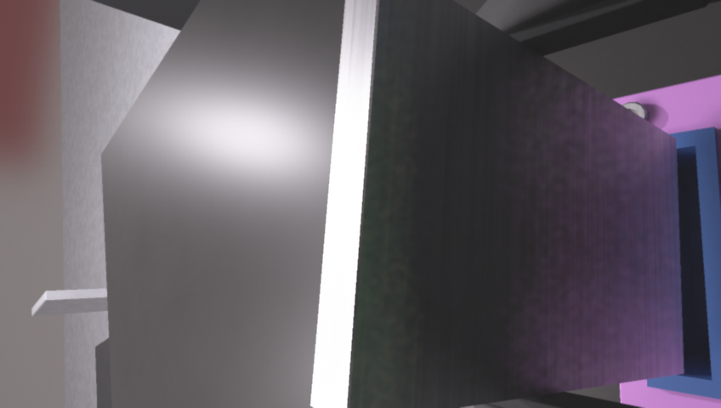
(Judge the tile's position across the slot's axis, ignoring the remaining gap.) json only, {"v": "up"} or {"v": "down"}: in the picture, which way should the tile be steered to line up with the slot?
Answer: {"v": "down"}
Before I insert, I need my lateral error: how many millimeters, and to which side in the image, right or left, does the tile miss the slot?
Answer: 1.0 mm, left
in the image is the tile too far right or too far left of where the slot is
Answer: too far left
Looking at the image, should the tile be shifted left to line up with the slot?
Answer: No
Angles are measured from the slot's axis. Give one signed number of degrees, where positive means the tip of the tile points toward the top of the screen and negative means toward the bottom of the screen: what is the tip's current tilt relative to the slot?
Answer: -5
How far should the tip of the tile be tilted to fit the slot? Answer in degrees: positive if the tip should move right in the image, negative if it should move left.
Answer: -6°
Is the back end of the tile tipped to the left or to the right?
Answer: left
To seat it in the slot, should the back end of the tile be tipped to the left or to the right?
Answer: right
